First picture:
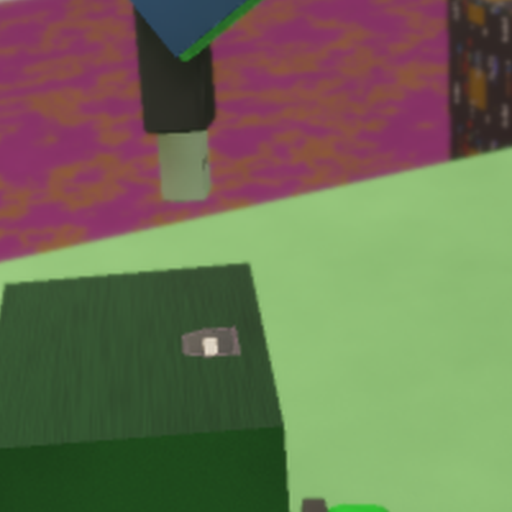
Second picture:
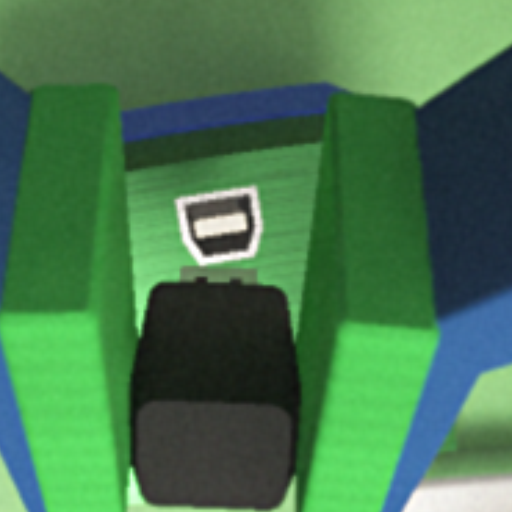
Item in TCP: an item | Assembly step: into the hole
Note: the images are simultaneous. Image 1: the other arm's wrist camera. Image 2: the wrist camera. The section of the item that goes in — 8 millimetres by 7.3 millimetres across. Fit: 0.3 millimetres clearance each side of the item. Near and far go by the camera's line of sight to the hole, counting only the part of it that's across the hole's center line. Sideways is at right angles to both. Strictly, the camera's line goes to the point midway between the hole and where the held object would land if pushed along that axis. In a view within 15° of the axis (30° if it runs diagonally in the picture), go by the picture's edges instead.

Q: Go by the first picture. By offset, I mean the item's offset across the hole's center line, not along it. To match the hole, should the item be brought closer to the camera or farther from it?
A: Closer

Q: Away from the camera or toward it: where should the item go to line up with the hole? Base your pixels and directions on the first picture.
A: Toward it

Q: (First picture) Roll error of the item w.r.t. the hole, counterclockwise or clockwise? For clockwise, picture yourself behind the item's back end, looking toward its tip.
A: clockwise

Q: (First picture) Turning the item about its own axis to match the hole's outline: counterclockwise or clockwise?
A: counterclockwise

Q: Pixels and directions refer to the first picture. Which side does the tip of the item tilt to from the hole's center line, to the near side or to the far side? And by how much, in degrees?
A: 9° to the near side

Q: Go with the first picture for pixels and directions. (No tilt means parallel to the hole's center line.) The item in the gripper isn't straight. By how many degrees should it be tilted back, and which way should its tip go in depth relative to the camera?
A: 9°, tip away from the camera

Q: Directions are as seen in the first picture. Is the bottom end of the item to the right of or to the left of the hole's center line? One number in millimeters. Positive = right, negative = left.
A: -2

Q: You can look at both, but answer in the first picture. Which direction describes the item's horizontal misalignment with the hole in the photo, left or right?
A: Left

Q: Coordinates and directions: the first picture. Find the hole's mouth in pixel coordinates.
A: (210,342)

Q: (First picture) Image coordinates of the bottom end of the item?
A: (186,196)

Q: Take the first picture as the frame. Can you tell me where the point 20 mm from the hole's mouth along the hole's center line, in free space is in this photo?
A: (201,235)

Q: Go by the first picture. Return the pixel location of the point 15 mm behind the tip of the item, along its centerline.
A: (179,108)

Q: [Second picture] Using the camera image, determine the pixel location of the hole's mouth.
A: (221,226)

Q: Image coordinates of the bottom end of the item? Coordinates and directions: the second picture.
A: (218,297)

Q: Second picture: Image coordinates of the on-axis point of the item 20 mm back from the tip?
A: (216,357)

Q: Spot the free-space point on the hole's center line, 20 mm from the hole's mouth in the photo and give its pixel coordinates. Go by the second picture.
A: (249,263)

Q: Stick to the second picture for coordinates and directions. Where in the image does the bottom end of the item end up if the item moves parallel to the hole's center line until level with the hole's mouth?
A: (187,245)

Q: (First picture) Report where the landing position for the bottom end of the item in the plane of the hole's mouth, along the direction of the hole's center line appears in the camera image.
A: (198,331)
